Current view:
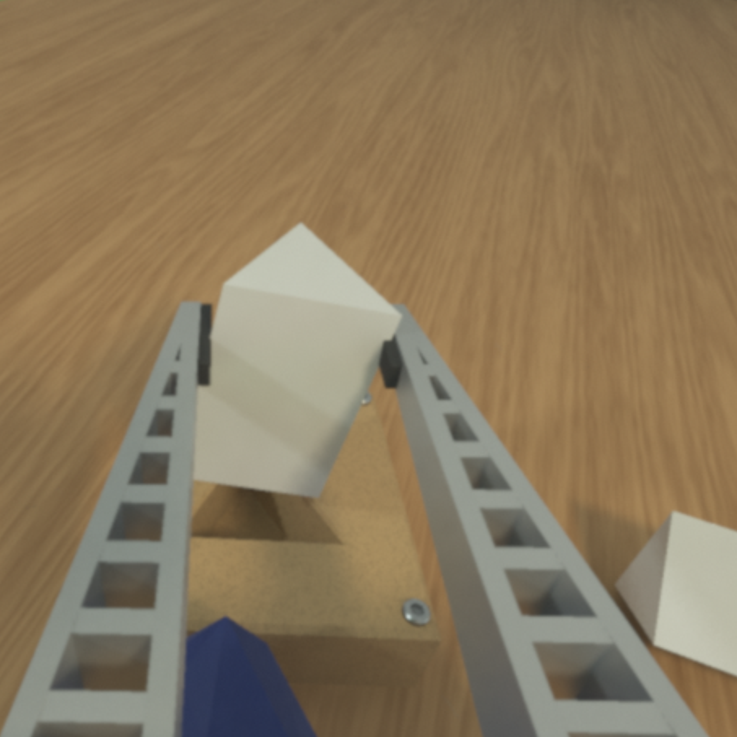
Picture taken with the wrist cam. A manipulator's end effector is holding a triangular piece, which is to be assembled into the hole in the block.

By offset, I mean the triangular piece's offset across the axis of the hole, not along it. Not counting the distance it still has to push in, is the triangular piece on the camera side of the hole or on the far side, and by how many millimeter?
On the camera side, 4.7 mm.
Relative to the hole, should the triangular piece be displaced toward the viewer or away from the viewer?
Away from the viewer
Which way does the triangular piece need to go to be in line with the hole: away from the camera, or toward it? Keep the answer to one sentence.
It needs to go away from the camera.
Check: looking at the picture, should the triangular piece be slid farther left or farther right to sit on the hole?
Farther right
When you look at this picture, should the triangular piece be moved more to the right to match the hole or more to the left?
right
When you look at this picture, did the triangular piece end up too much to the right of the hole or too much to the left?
left
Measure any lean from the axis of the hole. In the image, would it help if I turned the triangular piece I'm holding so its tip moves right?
Yes
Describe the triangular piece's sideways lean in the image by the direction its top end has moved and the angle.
Right, 6°
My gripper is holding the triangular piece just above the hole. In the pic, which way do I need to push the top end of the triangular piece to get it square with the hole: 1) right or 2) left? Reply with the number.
2
